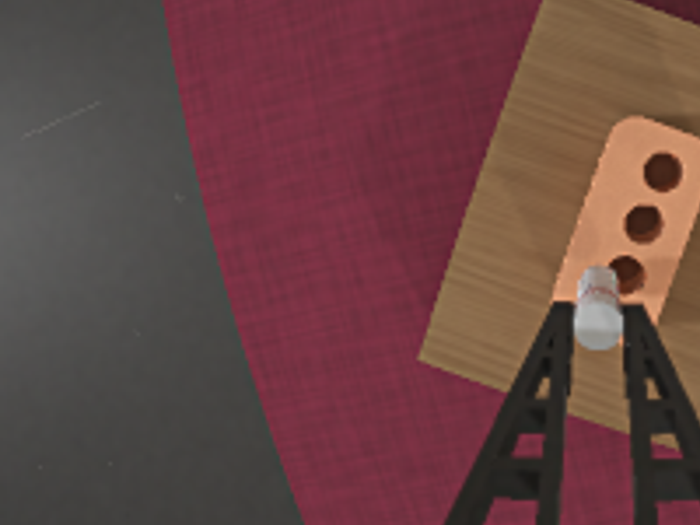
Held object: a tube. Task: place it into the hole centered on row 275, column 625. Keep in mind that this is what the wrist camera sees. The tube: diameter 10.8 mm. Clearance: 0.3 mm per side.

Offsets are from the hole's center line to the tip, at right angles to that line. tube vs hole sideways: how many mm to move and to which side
8 mm, right
